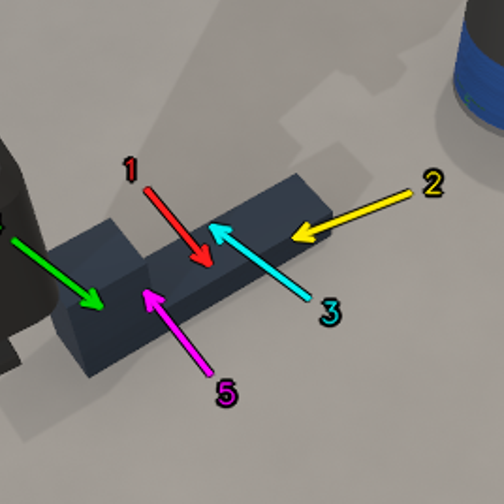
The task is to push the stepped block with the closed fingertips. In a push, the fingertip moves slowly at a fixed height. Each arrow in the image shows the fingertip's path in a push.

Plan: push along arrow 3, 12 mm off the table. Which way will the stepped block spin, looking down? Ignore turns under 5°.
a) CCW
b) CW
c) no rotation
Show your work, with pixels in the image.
The push goes from (308, 298) to (212, 226).
In the image, it goes mostly left.
The center of mass is at (162, 277). Projected to the push's height, it's at (163, 286).
The push's line passes above the center of mass.
Pushing left, above the center of mass, turns it counterclockwise.
Answer: a
